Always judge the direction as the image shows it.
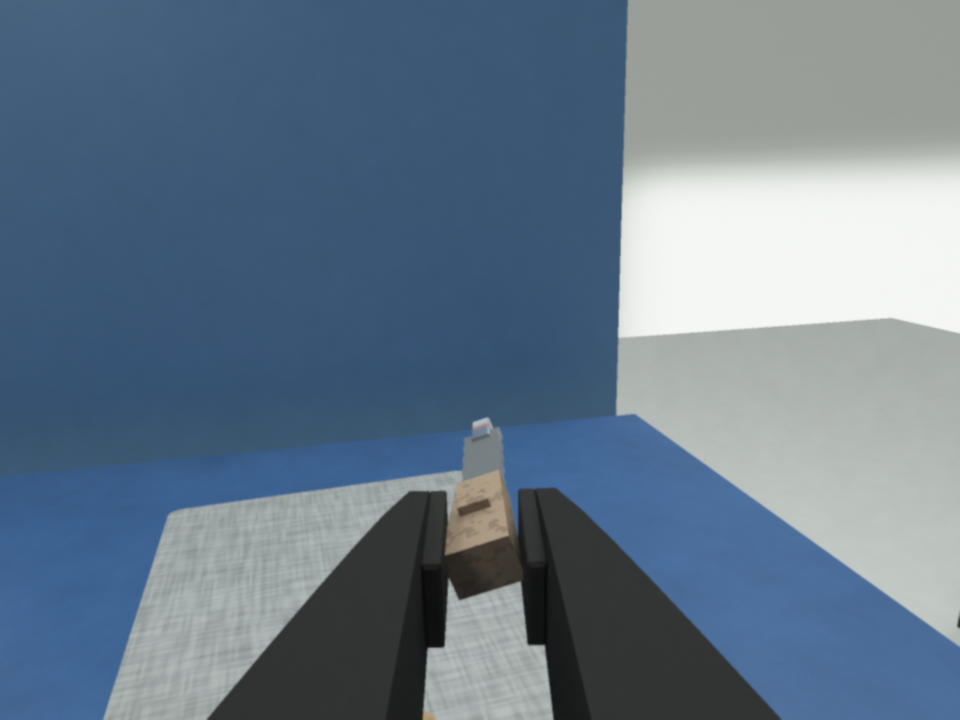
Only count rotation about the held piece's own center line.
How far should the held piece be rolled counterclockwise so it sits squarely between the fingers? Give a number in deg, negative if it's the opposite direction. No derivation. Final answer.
-19
